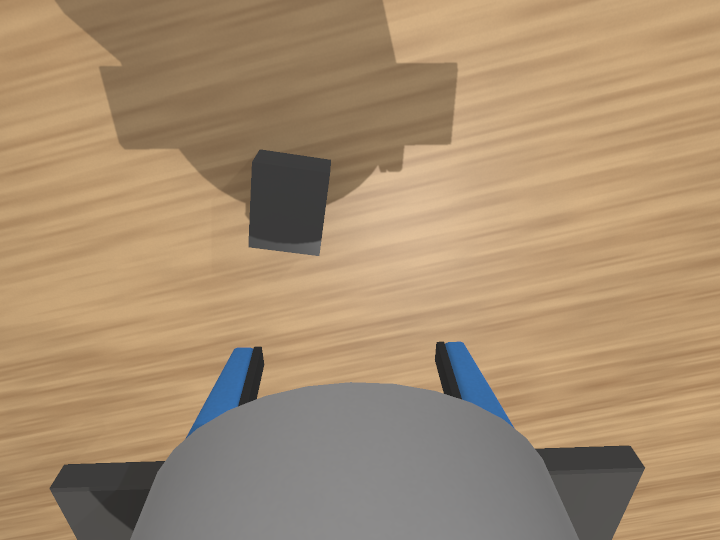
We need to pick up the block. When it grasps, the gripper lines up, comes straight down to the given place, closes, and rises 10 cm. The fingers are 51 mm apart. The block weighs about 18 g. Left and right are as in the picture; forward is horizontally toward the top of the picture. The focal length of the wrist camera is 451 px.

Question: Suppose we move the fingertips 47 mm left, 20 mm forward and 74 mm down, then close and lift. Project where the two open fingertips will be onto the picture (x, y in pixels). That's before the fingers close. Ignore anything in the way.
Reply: (171, 202) and (294, 199)

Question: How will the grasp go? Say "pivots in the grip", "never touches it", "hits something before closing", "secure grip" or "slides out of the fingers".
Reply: hits something before closing

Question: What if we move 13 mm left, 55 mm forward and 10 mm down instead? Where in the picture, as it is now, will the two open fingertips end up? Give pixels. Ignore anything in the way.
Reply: (194, 160) and (395, 157)

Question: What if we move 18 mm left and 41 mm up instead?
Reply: (148, 482) and (385, 474)
